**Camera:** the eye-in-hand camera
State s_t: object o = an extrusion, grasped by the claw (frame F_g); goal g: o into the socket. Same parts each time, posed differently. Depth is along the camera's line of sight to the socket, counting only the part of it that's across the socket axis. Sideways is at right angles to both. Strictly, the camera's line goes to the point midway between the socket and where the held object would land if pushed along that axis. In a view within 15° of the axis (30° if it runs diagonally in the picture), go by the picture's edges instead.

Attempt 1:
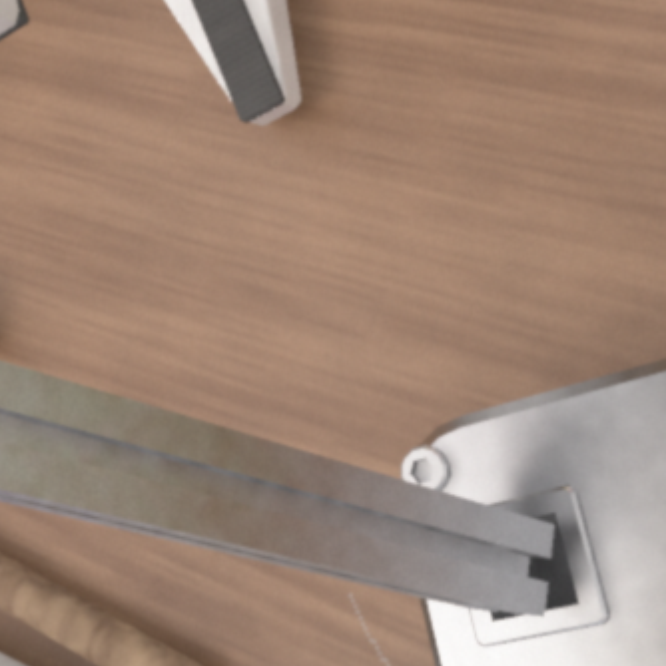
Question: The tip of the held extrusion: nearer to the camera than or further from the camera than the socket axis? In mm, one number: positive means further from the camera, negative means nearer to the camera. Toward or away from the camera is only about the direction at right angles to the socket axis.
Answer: 0
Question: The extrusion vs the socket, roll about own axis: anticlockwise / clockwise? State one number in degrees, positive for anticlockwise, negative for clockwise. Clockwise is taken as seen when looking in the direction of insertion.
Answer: -16

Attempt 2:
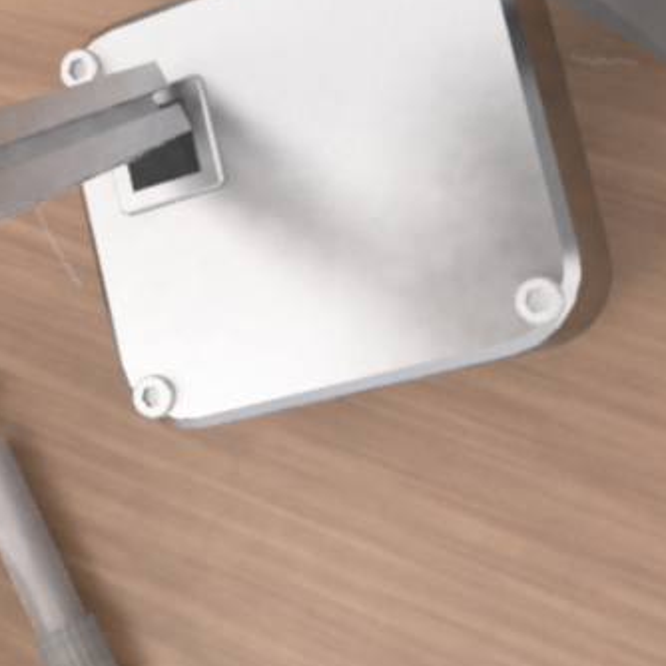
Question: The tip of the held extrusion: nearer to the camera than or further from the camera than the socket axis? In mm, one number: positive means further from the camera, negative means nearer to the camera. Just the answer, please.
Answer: 2
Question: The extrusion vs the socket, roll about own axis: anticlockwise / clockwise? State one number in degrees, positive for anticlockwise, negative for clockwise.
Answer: 10

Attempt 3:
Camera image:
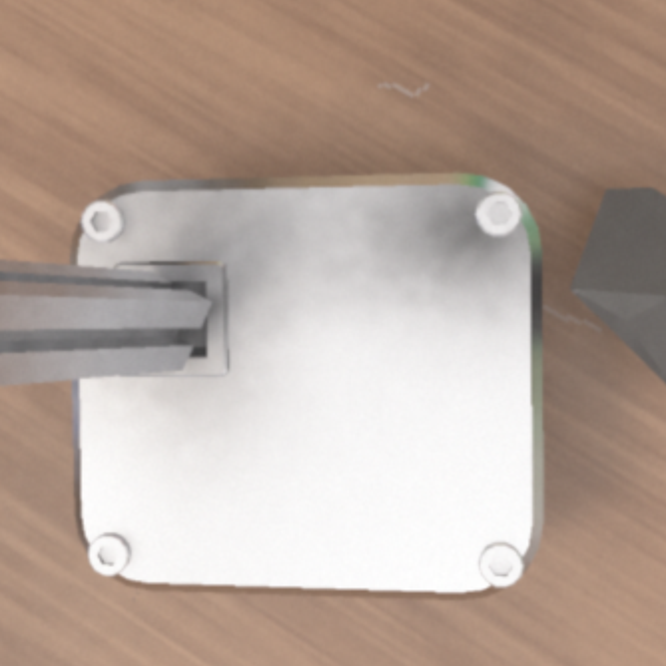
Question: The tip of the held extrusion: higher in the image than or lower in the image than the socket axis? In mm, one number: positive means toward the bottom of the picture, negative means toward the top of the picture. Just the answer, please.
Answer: 0
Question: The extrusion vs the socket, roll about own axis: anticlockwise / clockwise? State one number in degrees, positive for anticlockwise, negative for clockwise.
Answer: -25

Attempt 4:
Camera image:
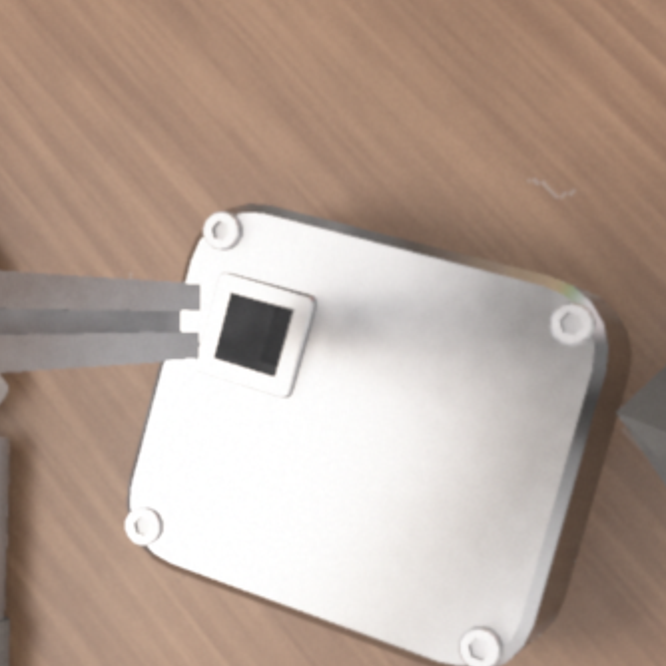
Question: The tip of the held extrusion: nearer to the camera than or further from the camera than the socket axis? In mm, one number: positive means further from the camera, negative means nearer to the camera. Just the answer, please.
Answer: 4
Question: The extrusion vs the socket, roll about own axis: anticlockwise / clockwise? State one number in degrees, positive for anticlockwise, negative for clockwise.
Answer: 14

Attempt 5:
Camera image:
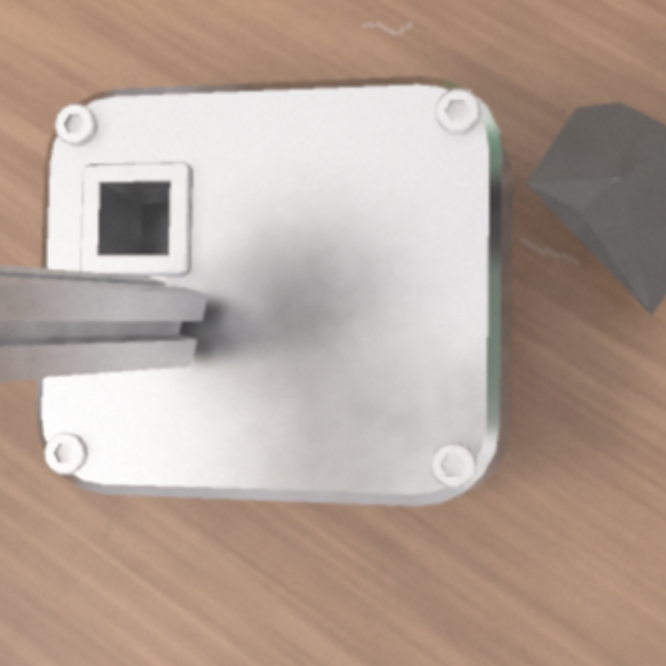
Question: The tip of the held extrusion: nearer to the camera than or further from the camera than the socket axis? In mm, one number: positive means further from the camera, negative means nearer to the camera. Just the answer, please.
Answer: -10
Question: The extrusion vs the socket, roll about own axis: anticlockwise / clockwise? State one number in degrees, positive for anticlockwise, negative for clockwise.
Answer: -15

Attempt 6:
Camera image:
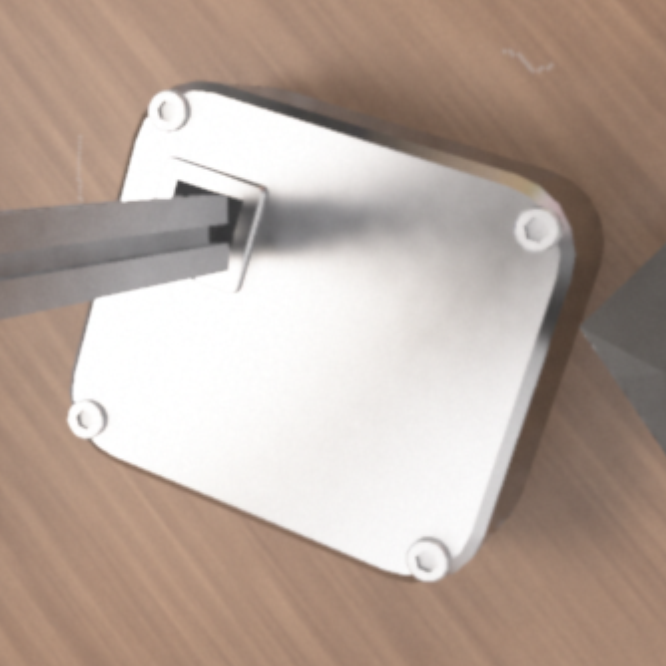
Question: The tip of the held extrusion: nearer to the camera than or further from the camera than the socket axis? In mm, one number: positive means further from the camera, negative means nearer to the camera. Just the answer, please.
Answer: -2
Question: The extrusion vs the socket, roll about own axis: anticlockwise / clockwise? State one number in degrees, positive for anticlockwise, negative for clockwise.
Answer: 19

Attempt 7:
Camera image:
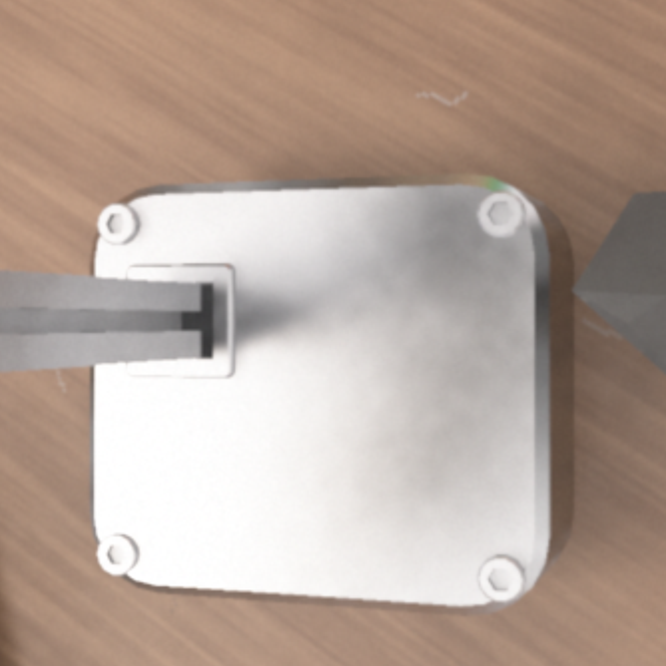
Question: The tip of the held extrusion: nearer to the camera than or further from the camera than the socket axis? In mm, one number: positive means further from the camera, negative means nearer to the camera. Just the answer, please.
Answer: 0
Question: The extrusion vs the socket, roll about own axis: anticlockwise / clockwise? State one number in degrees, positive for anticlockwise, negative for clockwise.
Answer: 0

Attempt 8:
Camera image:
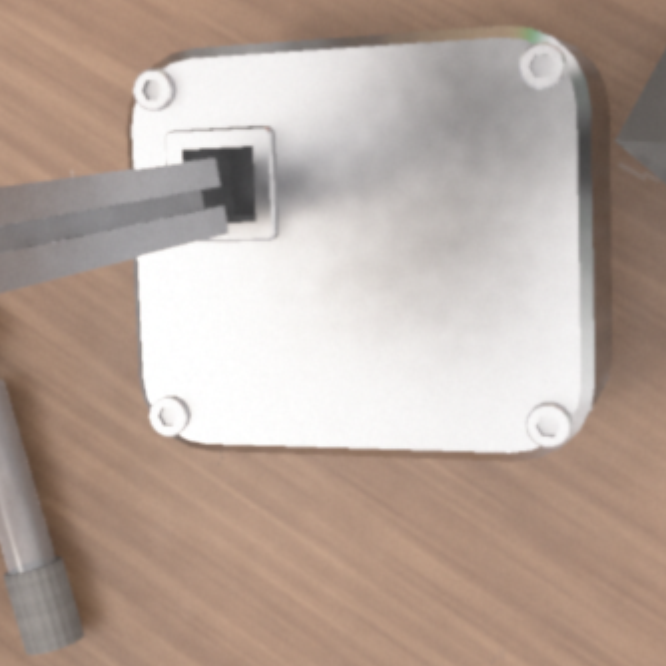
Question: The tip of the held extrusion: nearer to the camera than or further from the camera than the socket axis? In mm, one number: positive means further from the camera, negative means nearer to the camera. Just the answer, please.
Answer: 1
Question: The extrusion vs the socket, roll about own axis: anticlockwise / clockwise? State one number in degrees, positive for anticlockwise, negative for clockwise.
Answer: 8
